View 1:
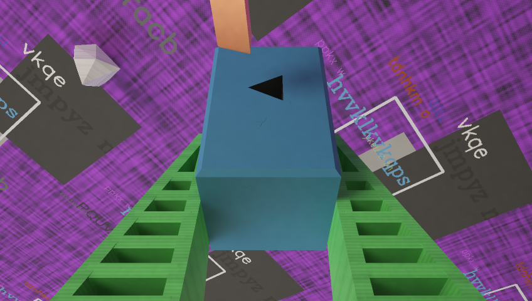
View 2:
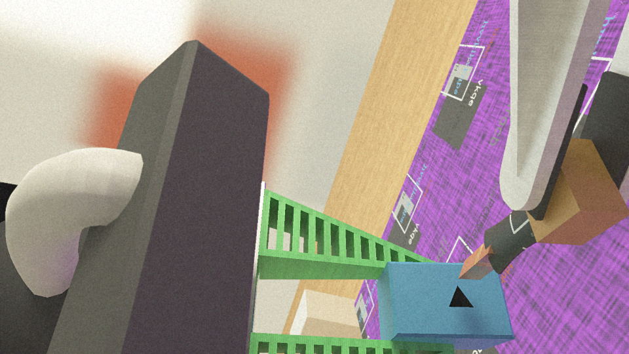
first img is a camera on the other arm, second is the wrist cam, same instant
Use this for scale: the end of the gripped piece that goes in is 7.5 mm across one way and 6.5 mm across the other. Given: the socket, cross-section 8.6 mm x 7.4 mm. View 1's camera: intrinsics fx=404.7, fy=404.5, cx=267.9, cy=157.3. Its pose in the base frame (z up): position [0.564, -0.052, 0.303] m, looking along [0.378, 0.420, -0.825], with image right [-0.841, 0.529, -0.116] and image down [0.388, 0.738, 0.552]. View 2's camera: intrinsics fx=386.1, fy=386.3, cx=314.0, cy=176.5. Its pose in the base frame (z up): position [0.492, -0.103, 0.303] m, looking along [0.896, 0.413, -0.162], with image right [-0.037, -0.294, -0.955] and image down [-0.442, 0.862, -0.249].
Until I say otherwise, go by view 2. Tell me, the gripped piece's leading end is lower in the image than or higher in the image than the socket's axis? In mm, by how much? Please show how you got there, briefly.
Tip at (467, 273), socket at (460, 299)
Gap along the axis ≈ 10.1 mm
Pushed straight in, it lands at (457, 282)
Its miss has a component of 18.0 px up in the image
Scale that way ≈ 2.96 px/mm
Offset = 18.0 / 2.96 = 6.1 mm
Answer: higher, 6.1 mm
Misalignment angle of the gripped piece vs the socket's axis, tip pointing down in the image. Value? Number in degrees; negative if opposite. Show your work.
Tip at (467, 273)
50 mm back along its center line: (565, 190)
If it were straight, that would be at (548, 203)
The difference has a component of 15.0 px up in the image
At about 4.27 px/mm, that's 15.0 / 4.27 = 3.5 mm
Its back end leans asin(3.5 / 50) = 4° that way, so its tip points down in the image
Answer: +4
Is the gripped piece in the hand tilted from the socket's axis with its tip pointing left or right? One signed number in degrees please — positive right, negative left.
-6
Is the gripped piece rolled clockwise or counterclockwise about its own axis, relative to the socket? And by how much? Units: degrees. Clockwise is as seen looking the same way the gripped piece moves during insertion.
0°
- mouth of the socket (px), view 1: (271, 87)
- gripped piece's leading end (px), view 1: (240, 45)
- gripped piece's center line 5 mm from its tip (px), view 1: (236, 20)
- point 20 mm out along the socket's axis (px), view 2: (482, 283)
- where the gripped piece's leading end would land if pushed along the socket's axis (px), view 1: (242, 87)
